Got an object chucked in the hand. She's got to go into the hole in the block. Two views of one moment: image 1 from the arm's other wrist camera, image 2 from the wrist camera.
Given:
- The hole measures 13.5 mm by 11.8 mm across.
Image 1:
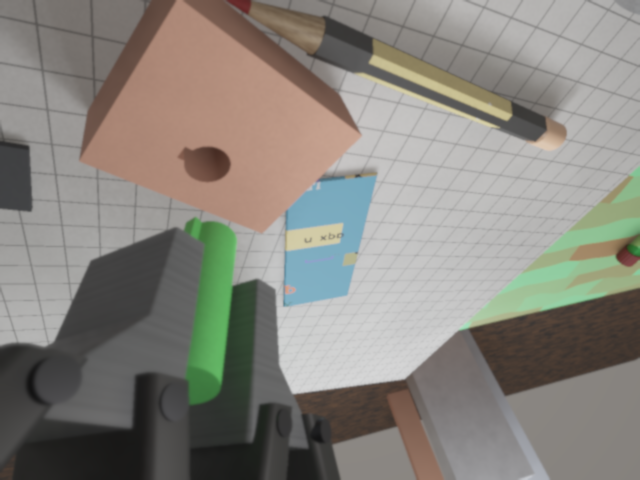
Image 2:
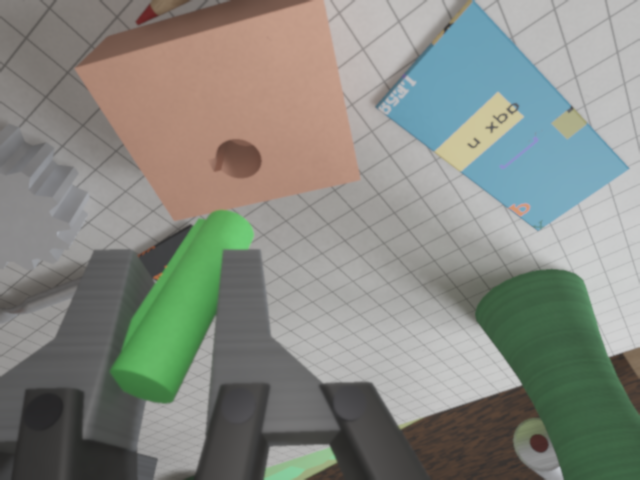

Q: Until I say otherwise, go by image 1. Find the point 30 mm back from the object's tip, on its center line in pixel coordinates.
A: (191,351)

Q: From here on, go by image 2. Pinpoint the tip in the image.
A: (230,228)

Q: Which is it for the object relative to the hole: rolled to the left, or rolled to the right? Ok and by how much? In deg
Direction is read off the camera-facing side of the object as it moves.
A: Right, 16 degrees

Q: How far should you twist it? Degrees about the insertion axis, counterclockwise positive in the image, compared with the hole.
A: +16

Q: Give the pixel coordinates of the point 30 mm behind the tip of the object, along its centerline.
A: (161,351)

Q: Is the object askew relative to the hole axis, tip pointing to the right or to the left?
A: Right

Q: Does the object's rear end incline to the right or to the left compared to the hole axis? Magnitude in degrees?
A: Left, 14 degrees

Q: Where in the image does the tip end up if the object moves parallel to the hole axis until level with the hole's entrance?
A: (241,165)

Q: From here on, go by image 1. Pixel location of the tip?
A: (212,240)

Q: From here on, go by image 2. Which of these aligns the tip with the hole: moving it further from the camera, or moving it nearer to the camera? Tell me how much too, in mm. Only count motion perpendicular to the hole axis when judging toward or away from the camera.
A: Nearer, 2 mm

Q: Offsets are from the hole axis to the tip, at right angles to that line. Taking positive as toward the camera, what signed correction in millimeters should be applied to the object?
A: +2 mm

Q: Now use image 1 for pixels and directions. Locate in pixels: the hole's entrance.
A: (207,165)

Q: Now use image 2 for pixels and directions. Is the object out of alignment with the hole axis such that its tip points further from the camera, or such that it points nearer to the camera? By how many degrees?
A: Nearer, 6 degrees

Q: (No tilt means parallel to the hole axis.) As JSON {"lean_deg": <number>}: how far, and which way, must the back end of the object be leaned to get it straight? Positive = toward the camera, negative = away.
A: {"lean_deg": 6}

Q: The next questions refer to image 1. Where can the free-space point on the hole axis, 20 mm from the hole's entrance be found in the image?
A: (215,220)

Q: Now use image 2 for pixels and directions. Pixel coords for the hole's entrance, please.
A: (238,159)

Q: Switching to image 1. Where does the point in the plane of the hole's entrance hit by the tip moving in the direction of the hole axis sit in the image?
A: (204,169)

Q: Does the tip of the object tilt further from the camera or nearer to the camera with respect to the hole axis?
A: Further

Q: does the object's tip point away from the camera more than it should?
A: yes

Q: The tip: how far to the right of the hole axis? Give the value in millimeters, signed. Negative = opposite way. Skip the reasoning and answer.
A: -1

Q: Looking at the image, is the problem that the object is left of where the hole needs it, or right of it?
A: It's left of it.
